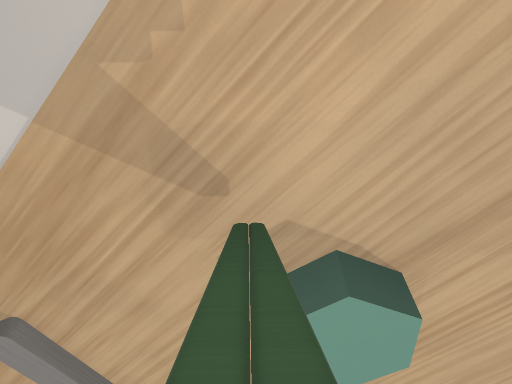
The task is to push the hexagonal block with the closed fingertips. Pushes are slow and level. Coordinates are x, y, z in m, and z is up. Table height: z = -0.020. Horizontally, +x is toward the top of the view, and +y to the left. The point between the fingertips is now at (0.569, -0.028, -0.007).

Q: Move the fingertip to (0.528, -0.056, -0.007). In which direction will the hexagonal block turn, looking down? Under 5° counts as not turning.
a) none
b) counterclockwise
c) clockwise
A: a
